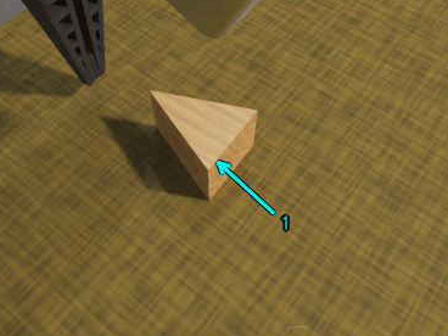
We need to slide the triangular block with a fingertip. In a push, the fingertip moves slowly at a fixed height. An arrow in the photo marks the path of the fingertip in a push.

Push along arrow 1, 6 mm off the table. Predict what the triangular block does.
It slides along with almost no turn.
